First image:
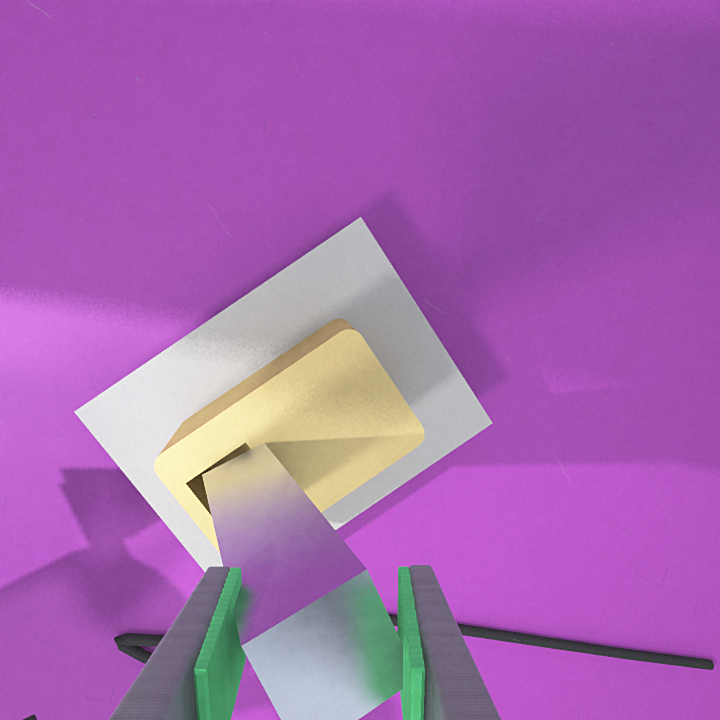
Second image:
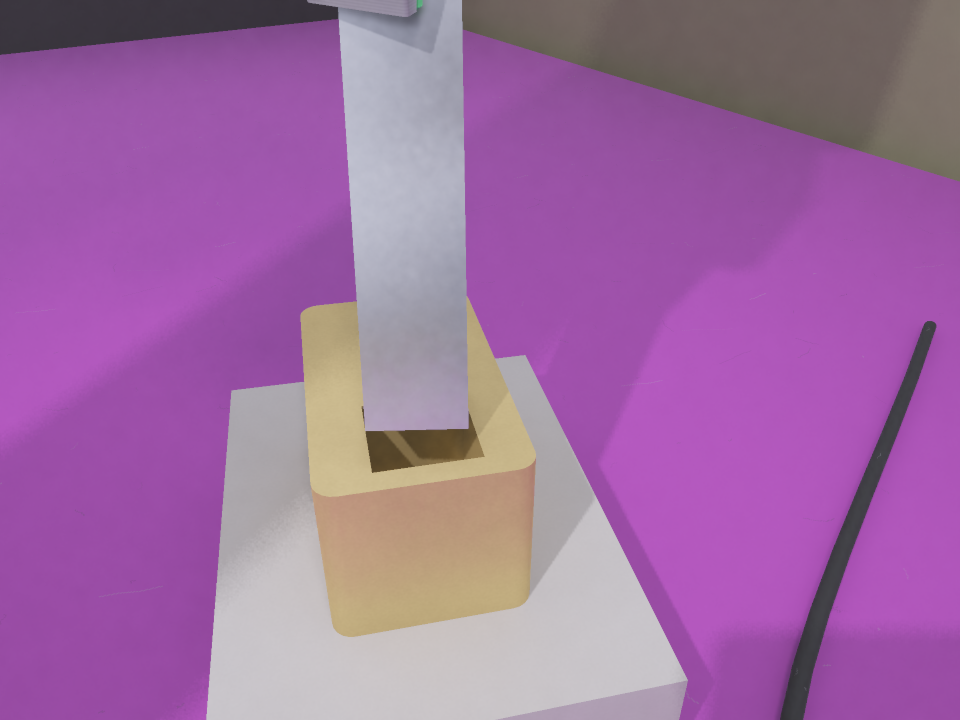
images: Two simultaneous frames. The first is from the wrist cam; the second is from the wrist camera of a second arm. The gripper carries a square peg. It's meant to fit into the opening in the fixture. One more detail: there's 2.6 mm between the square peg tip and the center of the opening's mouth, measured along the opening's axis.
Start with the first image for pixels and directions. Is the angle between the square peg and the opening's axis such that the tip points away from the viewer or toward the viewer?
away
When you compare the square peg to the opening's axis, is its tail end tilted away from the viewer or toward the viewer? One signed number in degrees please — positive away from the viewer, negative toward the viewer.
-8
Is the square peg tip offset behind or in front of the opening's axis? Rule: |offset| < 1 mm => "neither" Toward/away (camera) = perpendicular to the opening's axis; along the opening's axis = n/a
in front
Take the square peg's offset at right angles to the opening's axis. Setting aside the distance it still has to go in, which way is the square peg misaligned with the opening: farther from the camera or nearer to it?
Nearer
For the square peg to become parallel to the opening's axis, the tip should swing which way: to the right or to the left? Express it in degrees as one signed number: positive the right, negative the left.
10
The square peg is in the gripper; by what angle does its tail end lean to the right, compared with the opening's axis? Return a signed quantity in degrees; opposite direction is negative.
10
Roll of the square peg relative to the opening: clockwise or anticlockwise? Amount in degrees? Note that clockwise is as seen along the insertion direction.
clockwise, 10 degrees
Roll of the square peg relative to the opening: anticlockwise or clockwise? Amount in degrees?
clockwise, 10 degrees
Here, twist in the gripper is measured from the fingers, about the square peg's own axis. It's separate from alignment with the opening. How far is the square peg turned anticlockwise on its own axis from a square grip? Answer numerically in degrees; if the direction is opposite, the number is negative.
24
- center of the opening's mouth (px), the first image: [237, 490]
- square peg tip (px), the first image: [248, 487]
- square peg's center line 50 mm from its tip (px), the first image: [274, 540]
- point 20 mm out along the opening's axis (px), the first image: [230, 515]
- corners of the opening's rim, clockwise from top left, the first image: [185, 483], [245, 442], [287, 497], [228, 538]
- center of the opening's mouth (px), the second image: [420, 430]
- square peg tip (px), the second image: [418, 409]
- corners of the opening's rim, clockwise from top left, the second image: [361, 406], [462, 393], [484, 456], [371, 472]
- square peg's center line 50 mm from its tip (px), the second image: [410, 186]
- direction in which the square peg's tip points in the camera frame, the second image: [0.01, 0.94, 0.34]
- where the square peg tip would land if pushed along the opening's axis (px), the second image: [419, 418]
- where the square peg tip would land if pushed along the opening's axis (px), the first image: [248, 484]
